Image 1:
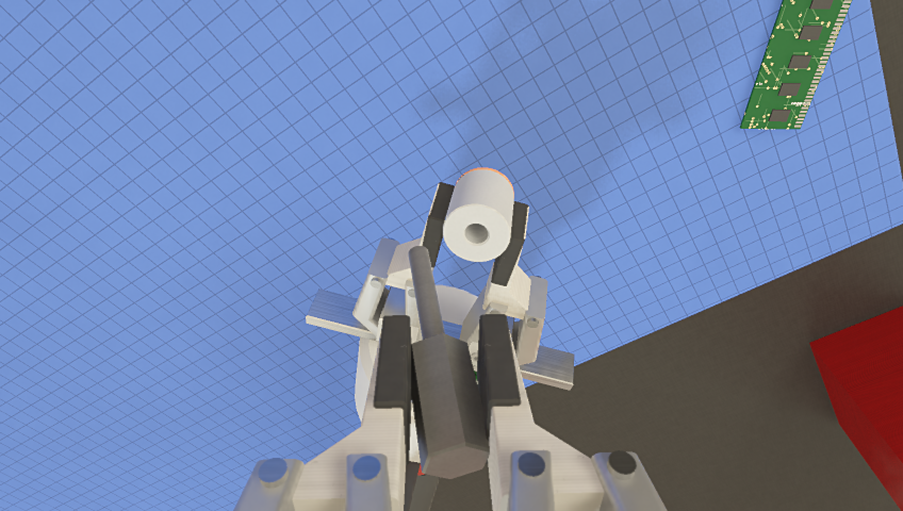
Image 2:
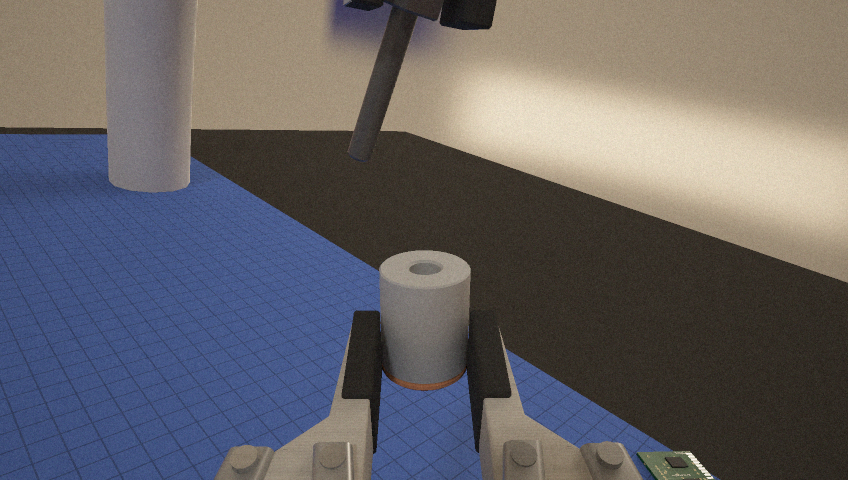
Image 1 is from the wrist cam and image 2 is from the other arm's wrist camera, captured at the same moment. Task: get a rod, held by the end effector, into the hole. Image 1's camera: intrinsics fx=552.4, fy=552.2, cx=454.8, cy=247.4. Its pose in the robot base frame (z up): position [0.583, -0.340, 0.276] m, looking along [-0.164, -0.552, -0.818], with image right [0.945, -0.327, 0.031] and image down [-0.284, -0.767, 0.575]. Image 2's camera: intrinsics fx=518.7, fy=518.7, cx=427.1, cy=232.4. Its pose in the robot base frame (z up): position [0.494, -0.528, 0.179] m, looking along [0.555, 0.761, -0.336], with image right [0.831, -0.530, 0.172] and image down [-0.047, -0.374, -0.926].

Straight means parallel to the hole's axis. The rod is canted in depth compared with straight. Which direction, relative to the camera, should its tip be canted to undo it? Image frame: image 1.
Away from the camera
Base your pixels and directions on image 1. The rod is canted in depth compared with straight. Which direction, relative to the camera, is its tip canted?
Toward the camera
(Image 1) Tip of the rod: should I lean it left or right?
Right.
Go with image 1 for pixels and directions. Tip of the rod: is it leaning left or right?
Left.
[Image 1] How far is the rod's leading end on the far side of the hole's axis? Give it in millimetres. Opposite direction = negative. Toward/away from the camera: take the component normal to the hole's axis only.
-6
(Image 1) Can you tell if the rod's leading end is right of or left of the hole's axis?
left
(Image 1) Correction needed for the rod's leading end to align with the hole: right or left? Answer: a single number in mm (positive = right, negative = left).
15
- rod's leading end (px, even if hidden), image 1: (417, 251)
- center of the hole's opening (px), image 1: (476, 234)
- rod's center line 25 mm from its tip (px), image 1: (431, 321)
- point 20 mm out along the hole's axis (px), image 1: (469, 270)
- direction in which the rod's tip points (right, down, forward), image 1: [-0.18, -0.69, 0.70]
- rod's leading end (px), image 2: (358, 157)
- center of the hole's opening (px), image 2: (424, 267)
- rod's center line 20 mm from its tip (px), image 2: (385, 74)
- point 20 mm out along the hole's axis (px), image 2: (425, 186)
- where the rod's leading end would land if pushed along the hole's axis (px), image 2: (362, 257)
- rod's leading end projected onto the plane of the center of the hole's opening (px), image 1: (432, 207)
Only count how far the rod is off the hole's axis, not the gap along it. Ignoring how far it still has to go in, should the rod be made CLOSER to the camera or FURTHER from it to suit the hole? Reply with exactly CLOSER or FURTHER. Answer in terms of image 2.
CLOSER
